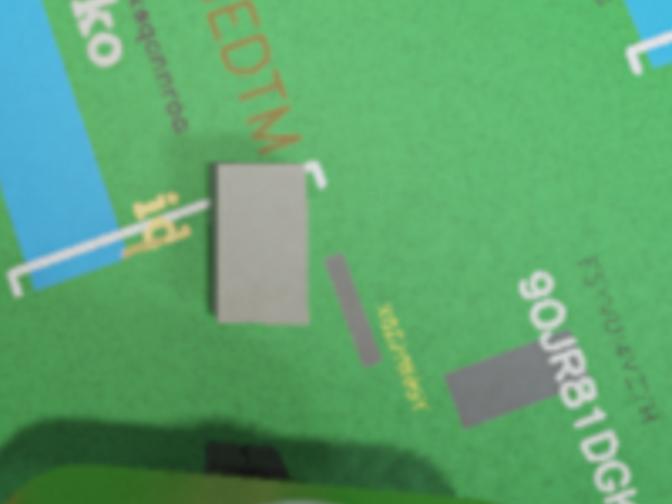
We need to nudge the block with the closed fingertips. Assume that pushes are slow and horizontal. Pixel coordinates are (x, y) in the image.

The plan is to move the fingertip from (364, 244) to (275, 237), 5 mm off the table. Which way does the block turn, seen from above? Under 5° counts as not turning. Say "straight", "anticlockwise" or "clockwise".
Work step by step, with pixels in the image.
In the image, it goes mostly left.
The center of mass is at (257, 238). Projected to the push's height, it's at (253, 236).
The push's line passes through the center of mass.
Pushing left, through the center of mass, slides it with almost no turn.
Answer: straight
